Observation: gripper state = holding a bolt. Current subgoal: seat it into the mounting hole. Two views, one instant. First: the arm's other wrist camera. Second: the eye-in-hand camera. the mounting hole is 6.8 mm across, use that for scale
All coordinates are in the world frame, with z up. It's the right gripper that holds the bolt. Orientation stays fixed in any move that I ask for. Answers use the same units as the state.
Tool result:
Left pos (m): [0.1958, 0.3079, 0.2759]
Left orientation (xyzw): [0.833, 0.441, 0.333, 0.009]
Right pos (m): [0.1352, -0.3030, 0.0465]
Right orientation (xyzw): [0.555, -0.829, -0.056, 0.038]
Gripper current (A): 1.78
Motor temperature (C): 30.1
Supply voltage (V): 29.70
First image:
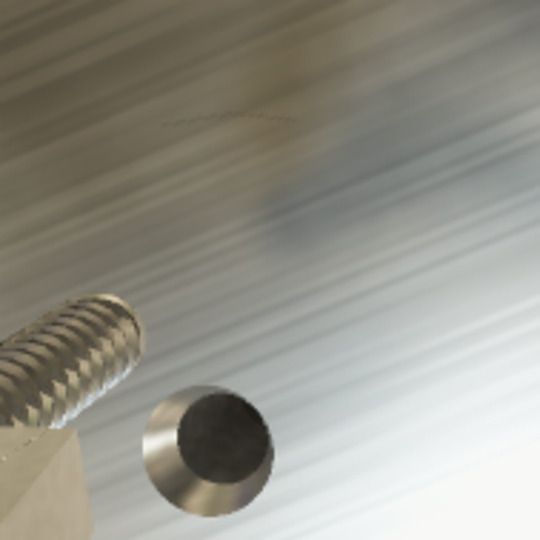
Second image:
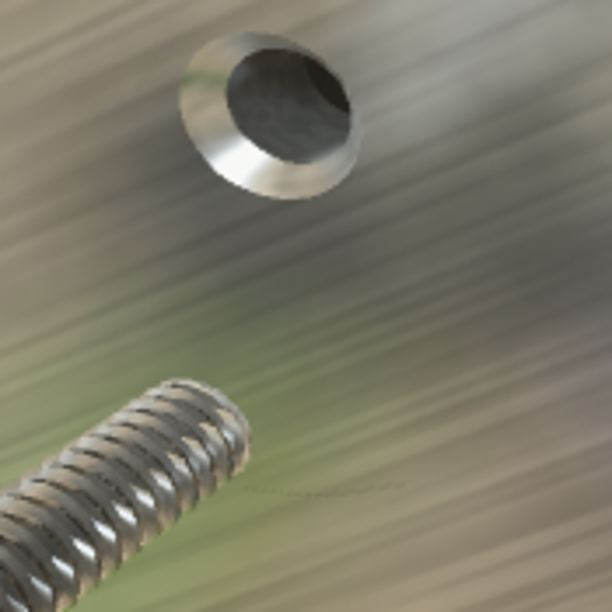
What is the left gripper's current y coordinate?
0.3079
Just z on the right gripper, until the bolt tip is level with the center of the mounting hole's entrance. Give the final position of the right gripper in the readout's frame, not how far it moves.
[0.1352, -0.3030, 0.0378]
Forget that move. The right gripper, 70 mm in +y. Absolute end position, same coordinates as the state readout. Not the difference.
[0.1352, -0.2330, 0.0465]
